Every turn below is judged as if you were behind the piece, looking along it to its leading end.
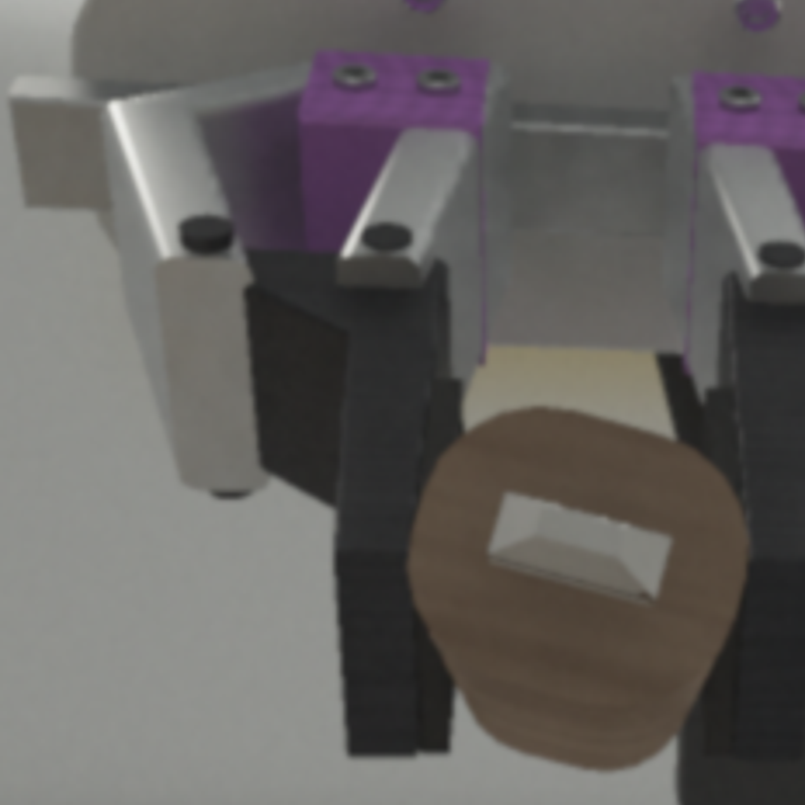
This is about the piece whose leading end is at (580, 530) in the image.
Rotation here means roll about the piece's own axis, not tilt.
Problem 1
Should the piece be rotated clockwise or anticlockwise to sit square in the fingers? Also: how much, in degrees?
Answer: 14° clockwise
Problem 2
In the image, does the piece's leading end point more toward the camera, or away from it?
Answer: toward
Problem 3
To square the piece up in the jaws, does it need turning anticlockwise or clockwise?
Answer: clockwise
